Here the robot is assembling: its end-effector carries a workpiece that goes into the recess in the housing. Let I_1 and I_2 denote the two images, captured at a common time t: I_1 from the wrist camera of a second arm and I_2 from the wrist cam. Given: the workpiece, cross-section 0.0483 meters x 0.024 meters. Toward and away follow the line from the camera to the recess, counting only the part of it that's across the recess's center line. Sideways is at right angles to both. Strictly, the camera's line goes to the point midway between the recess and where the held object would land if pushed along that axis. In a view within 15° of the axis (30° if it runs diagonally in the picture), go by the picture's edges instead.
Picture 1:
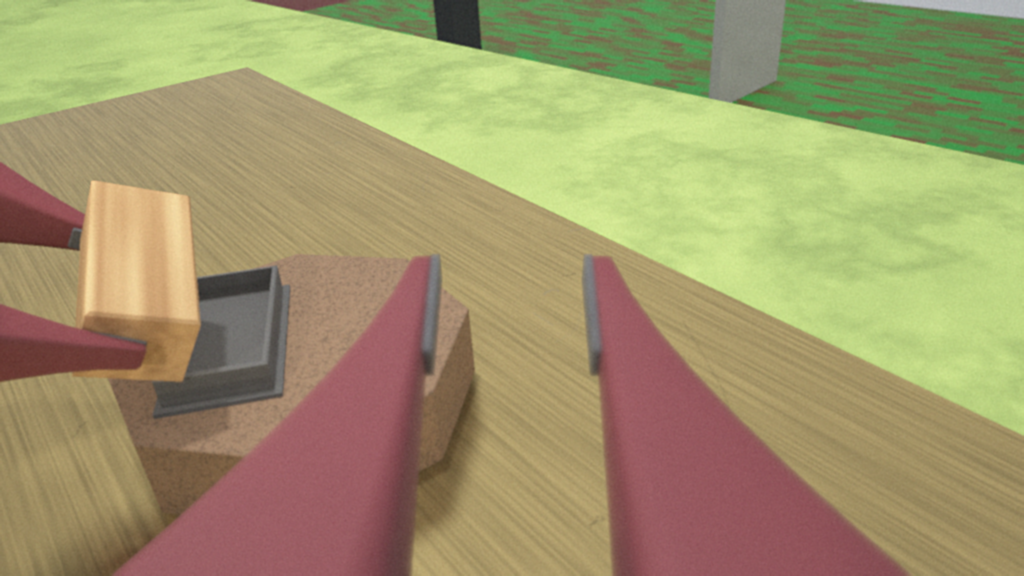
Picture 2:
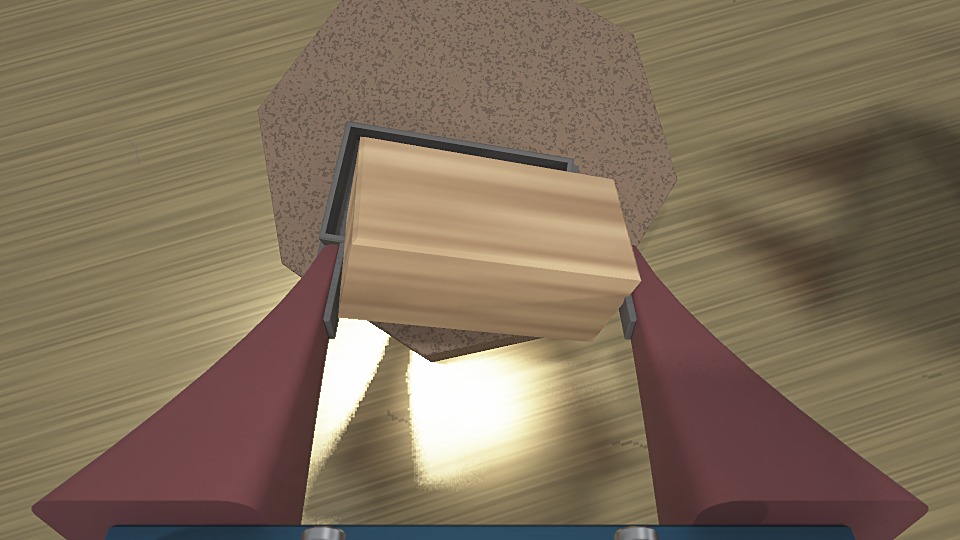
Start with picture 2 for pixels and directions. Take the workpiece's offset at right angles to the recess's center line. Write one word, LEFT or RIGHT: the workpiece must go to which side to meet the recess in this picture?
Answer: LEFT
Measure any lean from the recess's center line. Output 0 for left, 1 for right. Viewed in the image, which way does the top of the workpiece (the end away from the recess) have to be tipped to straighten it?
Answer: 0
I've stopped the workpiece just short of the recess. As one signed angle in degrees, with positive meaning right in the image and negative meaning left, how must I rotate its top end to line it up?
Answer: -16°
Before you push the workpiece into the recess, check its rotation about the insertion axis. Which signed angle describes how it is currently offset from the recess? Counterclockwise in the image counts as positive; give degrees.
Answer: +10°
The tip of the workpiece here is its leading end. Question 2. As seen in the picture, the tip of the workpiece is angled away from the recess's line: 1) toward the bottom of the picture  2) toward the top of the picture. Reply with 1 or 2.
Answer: 1
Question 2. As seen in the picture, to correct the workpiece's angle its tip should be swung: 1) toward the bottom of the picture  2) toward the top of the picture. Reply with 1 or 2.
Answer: 2
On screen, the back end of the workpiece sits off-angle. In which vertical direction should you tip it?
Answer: Down
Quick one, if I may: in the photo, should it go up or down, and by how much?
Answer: Up, 20.9 mm
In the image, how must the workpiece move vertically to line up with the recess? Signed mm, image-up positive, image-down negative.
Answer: +20.9 mm
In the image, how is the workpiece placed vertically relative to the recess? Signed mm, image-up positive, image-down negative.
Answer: -20.9 mm
